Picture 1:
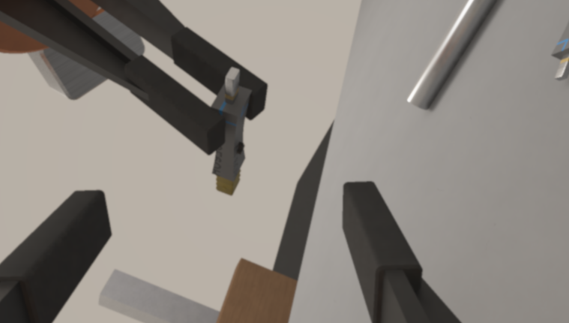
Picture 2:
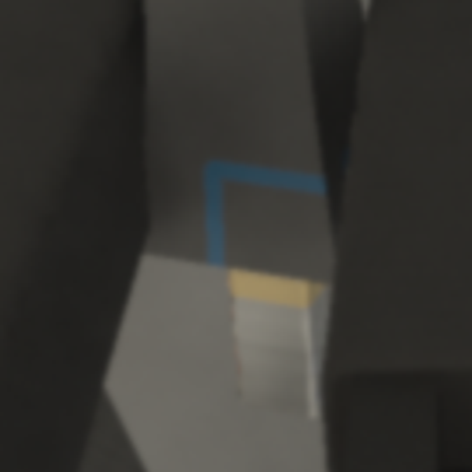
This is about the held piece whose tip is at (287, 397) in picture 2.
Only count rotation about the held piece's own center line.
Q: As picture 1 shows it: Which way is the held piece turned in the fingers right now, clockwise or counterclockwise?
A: counterclockwise
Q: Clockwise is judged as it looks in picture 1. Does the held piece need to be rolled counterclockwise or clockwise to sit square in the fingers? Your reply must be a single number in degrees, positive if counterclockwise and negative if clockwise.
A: -20
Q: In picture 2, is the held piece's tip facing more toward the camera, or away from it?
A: away
